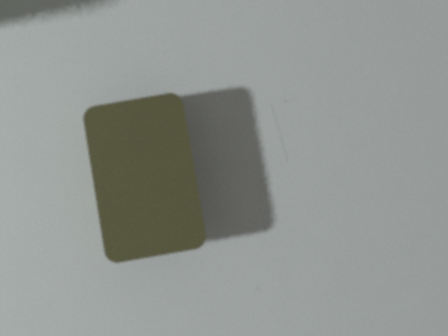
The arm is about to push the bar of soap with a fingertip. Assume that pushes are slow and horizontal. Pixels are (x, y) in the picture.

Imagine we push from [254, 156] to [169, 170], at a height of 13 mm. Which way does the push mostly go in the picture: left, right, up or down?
left

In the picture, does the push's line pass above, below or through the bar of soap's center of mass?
Through it

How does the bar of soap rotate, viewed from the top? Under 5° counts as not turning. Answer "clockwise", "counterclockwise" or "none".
none
